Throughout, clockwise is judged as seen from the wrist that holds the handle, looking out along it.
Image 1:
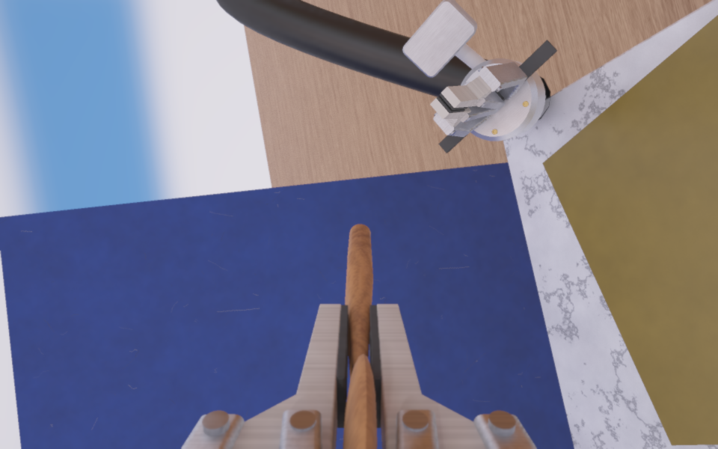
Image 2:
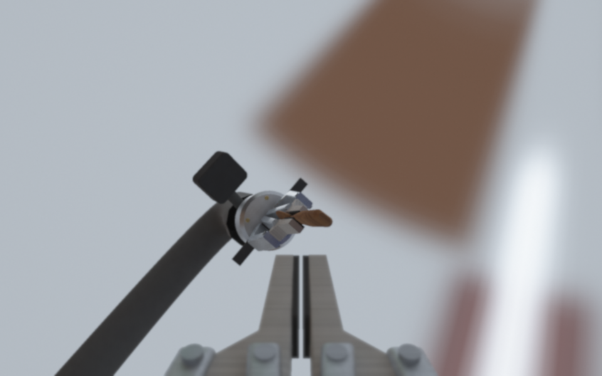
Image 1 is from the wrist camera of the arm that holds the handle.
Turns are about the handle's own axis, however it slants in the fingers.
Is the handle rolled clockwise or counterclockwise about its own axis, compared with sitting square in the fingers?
Clockwise
